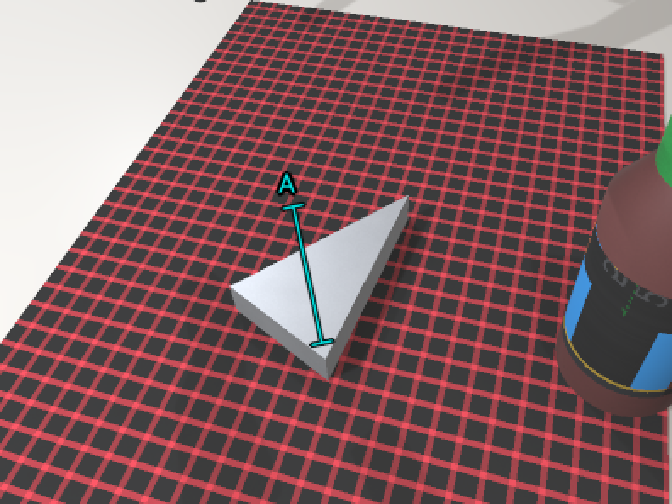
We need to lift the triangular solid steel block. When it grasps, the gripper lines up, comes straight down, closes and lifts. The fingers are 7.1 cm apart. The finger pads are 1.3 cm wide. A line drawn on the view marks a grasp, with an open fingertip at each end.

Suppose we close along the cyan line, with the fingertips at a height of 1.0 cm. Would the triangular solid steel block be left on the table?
Yes.
